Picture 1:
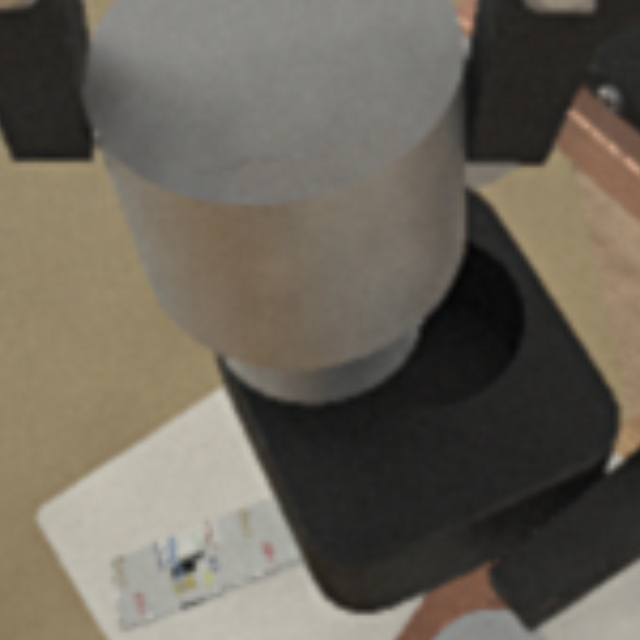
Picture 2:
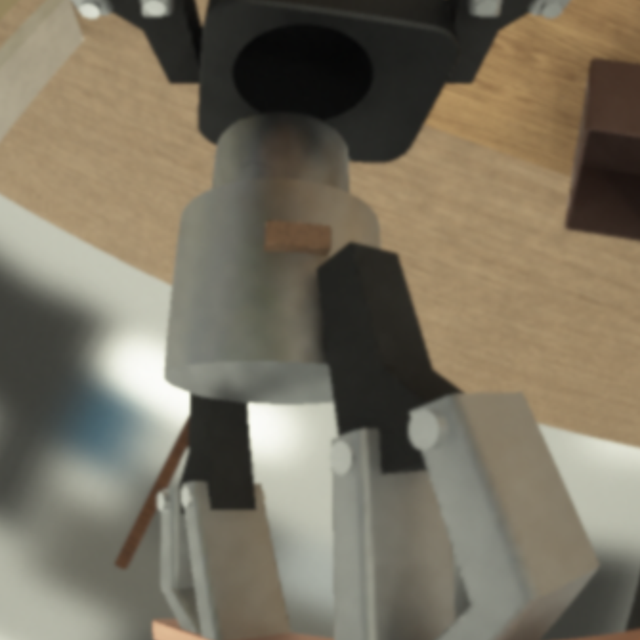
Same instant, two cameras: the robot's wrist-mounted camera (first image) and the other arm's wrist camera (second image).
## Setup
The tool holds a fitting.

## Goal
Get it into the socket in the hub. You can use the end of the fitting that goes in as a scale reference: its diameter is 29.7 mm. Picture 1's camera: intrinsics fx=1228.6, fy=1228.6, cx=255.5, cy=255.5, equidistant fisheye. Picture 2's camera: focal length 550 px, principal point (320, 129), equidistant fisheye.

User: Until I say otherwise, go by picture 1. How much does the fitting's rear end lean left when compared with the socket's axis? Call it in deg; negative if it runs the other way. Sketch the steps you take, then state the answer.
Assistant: Leading end at (317, 313)
50 mm back along its center line: (273, 69)
If it were straight, that would be at (279, 68)
The difference has a component of 6.4 px left
At about 9.26 px/mm, that's 6.4 / 9.26 = 0.7 mm
Its rear end leans asin(0.7 / 50) = 1° that way, so its leading end points right
So: 1

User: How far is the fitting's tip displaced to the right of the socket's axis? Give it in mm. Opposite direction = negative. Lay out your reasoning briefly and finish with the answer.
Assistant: Leading end at (317, 313), socket at (422, 316)
Gap along the axis ≈ 8.8 mm
Pushed straight in, it lands at (322, 345)
Its miss has a component of 102.2 px left
Scale that way ≈ 6.8 px/mm
Offset = 102.2 / 6.8 = 15.0 mm
So: -15.0

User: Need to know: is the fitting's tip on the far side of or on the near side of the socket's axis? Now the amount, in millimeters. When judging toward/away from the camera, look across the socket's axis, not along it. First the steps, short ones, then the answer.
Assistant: Picture 1: leading end at (317, 313), socket at (422, 316)
Picture 2: leading end at (282, 150), socket at (302, 77)
Let g be the gap along the axis, d the offset away from picture 1's camera, and s the offset to the right in picture 1
s ≈ -15.0 mm
In picture 1 it looks 0.6 mm out along the axis: 0.52 g + 0.85 d + 0.07 s = 0.6
In picture 2 it looks 16.5 mm out along the axis: 0.72 g - 0.36 d - 0.59 s = 16.5
Solving: g = 8.9 mm, d = -3.5 mm
So: near side, 3.5 mm
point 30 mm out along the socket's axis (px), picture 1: (420, 192)
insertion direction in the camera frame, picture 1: [0.12, 0.57, 0.82]
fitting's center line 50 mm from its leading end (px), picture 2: (276, 372)
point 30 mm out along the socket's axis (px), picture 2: (303, 196)
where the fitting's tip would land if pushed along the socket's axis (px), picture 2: (282, 120)

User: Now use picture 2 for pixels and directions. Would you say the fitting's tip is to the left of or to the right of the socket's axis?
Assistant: left

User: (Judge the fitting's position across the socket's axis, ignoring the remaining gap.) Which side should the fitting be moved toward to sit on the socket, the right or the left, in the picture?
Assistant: right
